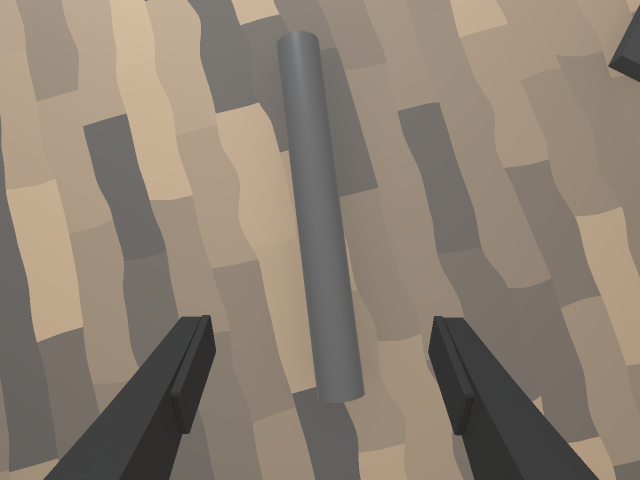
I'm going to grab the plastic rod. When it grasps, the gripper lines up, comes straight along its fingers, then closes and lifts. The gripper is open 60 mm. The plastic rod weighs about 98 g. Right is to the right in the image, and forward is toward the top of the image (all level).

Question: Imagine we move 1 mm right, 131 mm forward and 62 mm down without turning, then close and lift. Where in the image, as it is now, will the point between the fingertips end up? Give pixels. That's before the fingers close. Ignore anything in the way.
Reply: [323, 34]

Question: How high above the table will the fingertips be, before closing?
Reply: 64 mm

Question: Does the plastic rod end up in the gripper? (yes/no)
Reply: no

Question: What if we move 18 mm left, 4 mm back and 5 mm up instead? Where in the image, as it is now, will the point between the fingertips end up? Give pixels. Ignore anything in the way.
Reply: [253, 351]

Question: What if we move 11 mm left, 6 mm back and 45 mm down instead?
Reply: [292, 335]

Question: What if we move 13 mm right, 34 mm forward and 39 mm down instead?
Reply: [355, 232]

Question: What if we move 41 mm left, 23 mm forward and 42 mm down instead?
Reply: [216, 260]
